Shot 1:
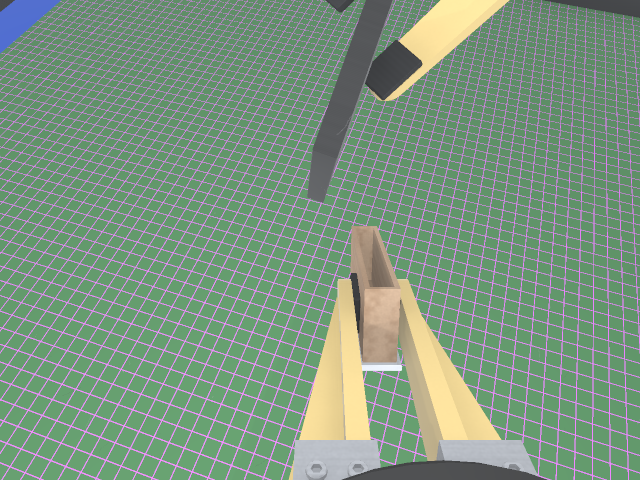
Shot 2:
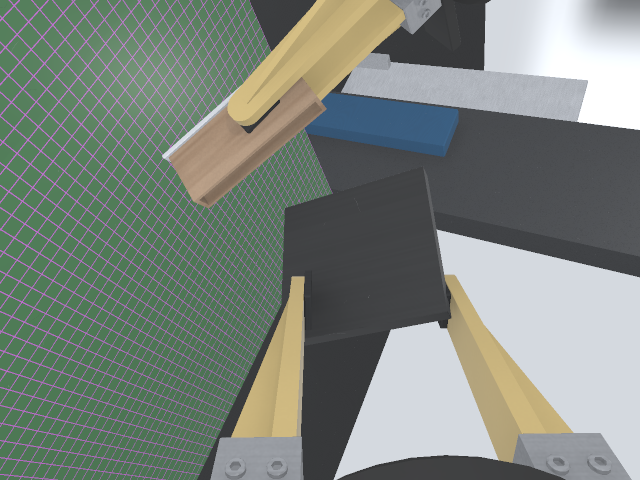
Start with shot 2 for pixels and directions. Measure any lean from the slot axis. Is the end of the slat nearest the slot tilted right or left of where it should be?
right

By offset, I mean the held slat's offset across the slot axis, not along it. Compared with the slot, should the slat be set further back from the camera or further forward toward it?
Further forward

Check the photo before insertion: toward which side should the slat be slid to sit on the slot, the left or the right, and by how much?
The left, 21.7 mm

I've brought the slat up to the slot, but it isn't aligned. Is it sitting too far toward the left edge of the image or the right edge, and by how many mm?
The right edge, 21.7 mm

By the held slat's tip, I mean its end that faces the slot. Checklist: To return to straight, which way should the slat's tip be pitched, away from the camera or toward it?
The tip should be pitched 17.6° toward the camera.

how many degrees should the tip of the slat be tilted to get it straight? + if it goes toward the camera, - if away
+17.6°

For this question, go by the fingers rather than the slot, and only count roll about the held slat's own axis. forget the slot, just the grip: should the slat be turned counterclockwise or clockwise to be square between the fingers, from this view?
clockwise

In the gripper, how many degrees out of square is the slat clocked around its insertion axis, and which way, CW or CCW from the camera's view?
25.2° CCW
